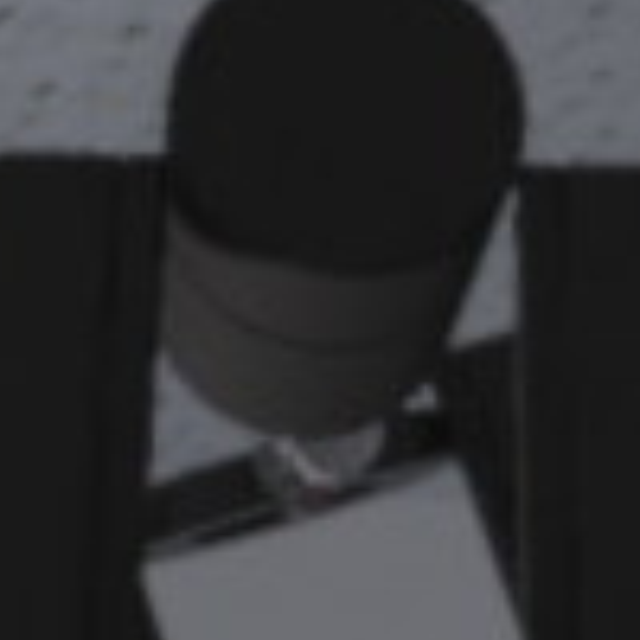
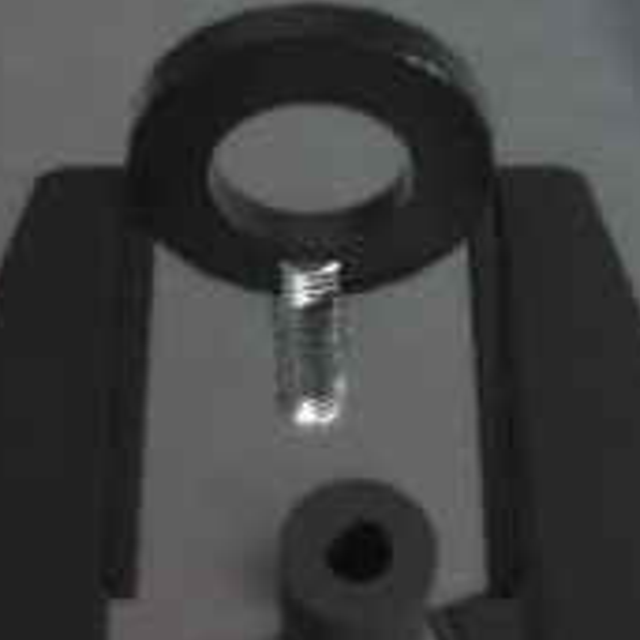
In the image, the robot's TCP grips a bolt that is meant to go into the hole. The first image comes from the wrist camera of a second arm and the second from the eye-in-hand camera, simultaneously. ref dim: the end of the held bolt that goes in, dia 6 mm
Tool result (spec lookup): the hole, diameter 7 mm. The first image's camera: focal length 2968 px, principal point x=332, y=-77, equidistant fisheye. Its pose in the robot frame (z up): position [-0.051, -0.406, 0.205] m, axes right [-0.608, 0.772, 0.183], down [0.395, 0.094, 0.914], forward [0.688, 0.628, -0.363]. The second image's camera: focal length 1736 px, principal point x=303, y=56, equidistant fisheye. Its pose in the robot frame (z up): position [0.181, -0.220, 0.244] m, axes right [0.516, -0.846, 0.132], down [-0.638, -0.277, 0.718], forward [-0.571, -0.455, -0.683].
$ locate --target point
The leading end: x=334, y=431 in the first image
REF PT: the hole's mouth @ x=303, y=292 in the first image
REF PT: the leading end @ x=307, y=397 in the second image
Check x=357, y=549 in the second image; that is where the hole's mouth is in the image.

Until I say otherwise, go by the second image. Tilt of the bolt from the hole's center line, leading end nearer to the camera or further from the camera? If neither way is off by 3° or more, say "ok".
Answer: Nearer
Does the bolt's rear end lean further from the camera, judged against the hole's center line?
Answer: Yes
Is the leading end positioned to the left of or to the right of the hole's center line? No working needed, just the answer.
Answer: Left
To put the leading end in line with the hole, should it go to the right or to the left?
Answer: Right
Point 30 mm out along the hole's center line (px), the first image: x=262, y=460
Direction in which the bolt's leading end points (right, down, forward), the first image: [0.15, -0.31, -0.94]
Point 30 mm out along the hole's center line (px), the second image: x=366, y=406
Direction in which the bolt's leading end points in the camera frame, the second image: [-0.01, 0.75, 0.67]
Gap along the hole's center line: 30.4 mm
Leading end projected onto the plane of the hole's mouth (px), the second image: x=308, y=544
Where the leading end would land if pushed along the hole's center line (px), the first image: x=389, y=256
